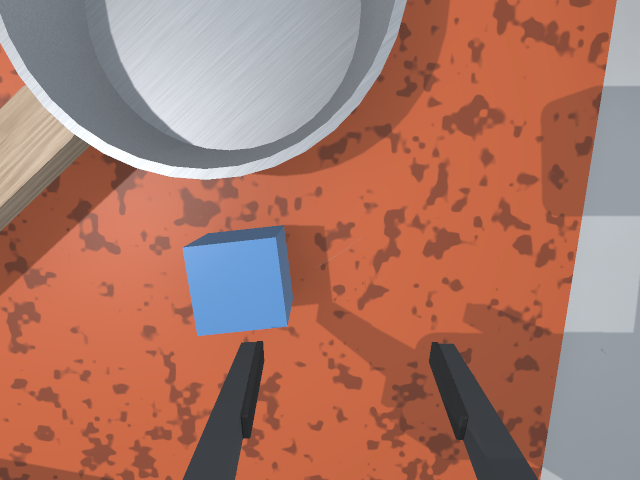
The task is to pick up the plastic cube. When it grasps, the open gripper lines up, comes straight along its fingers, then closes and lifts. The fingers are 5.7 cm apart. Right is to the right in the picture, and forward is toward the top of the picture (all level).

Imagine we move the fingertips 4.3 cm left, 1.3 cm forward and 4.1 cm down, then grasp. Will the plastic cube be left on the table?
No

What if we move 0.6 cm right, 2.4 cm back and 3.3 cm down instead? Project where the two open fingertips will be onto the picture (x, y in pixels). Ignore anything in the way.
[288, 369] and [419, 370]

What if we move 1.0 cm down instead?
[267, 338] and [422, 339]

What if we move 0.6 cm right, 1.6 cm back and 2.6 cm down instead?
[287, 360] and [425, 361]

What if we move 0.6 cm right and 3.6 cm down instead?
[290, 314] and [422, 315]
